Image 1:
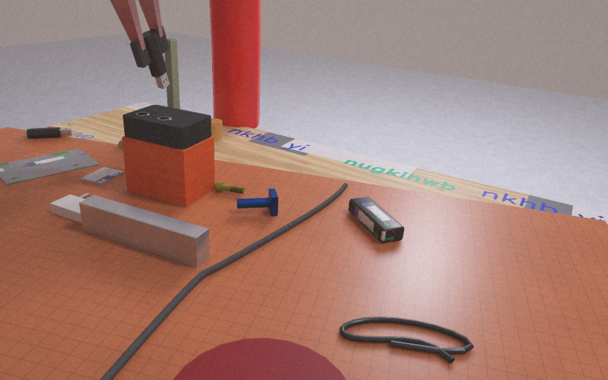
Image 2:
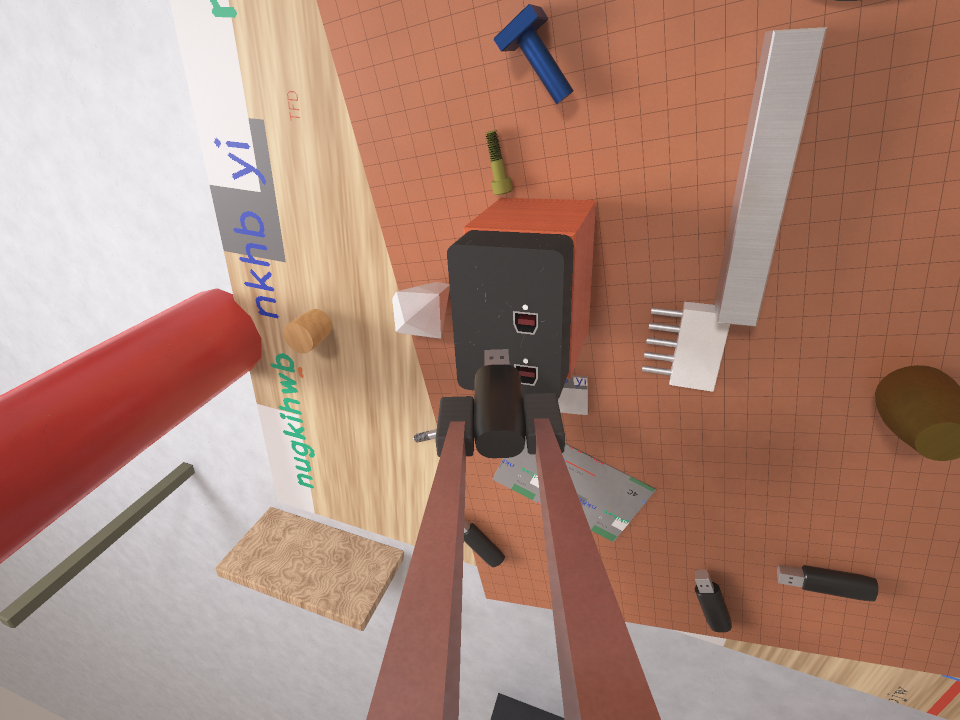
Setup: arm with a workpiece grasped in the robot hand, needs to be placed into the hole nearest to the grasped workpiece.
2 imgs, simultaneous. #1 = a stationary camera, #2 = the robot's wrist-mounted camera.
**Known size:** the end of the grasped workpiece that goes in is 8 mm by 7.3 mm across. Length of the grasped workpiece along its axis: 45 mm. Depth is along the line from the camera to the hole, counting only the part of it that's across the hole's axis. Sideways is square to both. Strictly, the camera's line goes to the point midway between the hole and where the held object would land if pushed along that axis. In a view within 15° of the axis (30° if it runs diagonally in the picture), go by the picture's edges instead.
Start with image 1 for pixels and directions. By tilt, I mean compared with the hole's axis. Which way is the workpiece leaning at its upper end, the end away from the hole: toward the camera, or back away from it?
Toward the camera
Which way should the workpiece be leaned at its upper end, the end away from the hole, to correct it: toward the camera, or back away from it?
Back away from it
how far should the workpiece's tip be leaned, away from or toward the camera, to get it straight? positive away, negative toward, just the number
-14°
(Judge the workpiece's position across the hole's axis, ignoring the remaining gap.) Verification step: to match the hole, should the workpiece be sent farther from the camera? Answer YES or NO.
NO
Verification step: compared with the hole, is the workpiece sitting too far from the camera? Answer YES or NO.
YES
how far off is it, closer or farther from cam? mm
farther, 3.2 mm
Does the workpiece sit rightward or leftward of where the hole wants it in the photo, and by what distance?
Rightward, 1.1 mm
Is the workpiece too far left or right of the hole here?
right
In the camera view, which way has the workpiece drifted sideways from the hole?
To the right
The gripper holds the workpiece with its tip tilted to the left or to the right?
The tip is tilted to the right.
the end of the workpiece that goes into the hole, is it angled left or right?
right
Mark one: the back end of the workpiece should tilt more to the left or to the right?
right
